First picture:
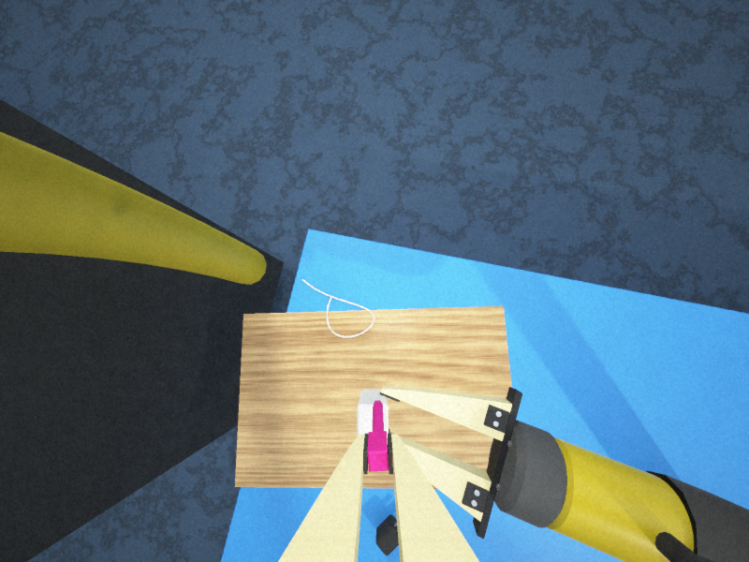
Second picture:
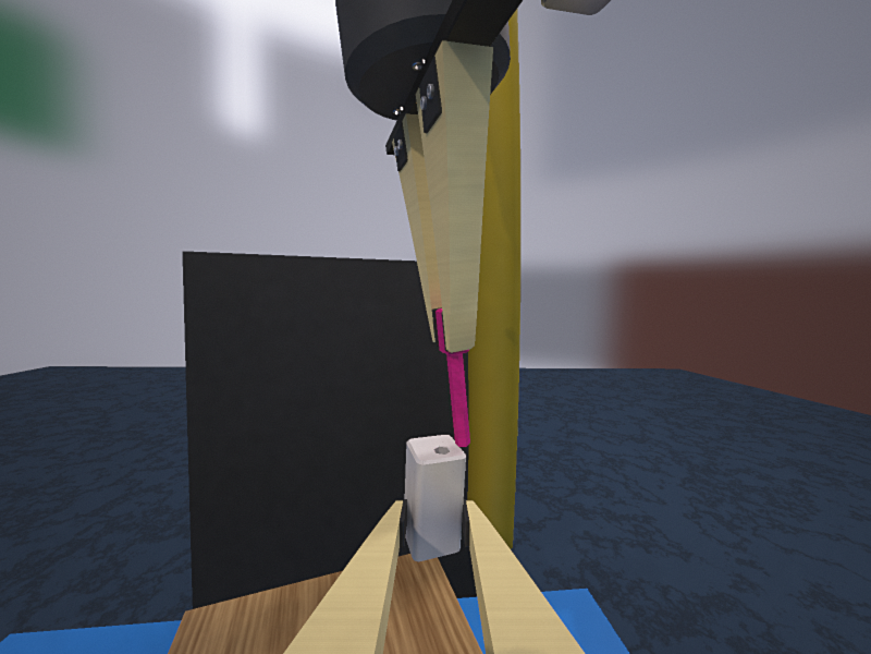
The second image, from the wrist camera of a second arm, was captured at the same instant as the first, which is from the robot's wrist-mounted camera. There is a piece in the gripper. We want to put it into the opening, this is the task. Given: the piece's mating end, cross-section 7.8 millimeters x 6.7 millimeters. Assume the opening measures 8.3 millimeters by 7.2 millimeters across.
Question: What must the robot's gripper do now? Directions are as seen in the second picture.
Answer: Tilt the piece's tail end 8° right and 3° farther from the camera, pivoting on its tip. Turn it 4° clockwise, as seen from its tail end. Shift the piece 10 mm left and 4 mm closer to the camera. Then push it straight in.
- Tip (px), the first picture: (377, 404)
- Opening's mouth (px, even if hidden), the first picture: (377, 418)
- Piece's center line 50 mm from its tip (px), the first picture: (378, 441)
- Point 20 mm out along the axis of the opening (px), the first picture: (377, 428)
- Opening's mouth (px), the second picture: (441, 449)
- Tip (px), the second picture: (462, 443)
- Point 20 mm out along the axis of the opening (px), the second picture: (443, 411)
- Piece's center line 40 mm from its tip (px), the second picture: (455, 367)
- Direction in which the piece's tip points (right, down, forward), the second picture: [0.10, 0.98, 0.17]
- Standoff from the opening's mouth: 2 mm
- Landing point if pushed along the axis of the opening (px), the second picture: (462, 447)
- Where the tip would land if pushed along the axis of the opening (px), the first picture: (377, 403)
